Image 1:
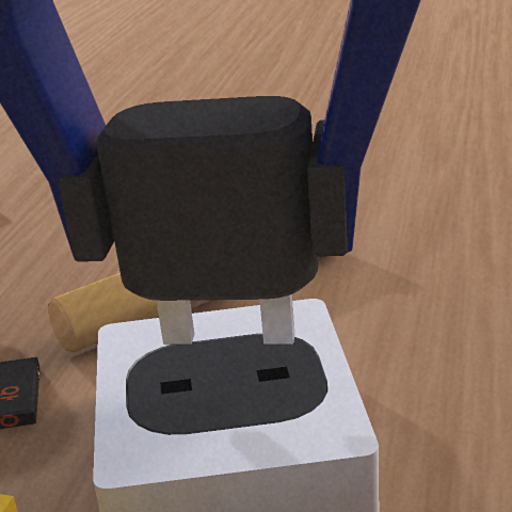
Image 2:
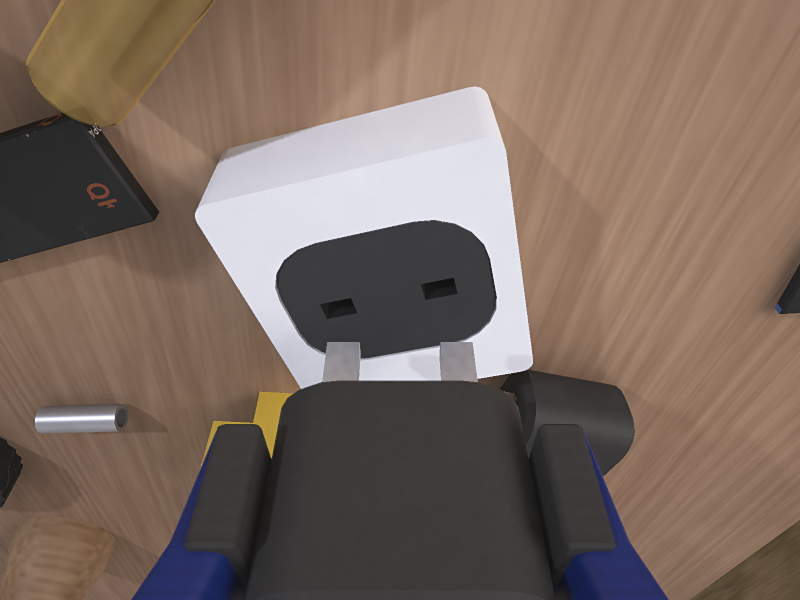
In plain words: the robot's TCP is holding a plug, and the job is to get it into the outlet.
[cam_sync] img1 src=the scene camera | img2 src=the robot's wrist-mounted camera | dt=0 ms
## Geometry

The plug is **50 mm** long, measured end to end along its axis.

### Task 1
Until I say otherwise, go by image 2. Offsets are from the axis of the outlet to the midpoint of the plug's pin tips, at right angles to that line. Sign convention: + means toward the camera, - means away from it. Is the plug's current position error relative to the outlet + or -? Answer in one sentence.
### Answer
The error is -.

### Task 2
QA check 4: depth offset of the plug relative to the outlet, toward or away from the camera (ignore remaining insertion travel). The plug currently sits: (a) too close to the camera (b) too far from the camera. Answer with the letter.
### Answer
b

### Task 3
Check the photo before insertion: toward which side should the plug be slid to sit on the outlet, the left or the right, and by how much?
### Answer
The left, 2.3 mm

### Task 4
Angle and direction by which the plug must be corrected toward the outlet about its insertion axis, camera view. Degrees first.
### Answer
14° counterclockwise

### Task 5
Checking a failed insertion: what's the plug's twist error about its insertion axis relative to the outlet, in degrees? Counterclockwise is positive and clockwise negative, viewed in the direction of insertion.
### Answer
-14°
